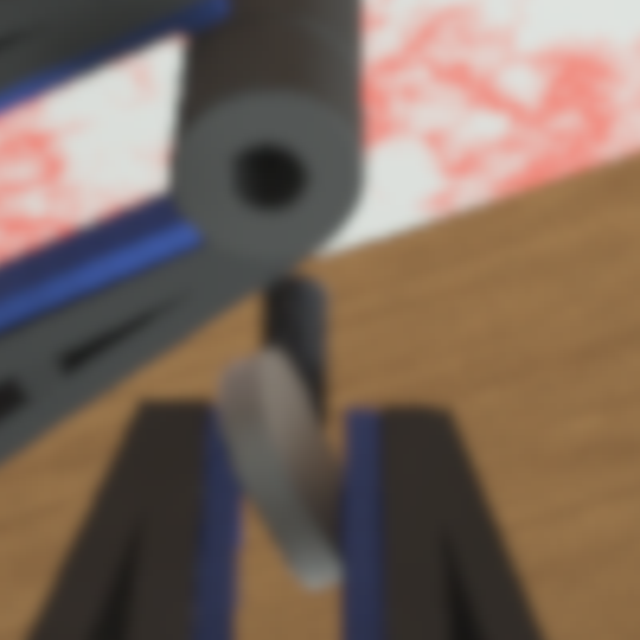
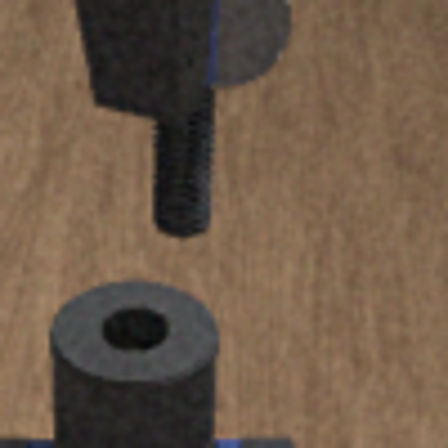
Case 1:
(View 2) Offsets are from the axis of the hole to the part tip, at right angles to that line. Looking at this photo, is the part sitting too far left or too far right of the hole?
It's sitting too far right.

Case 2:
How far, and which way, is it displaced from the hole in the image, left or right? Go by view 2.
3.9 mm right

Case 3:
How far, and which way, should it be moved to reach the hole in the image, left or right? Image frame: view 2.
3.9 mm left

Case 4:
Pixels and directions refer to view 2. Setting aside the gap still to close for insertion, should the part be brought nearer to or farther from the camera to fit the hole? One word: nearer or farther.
nearer
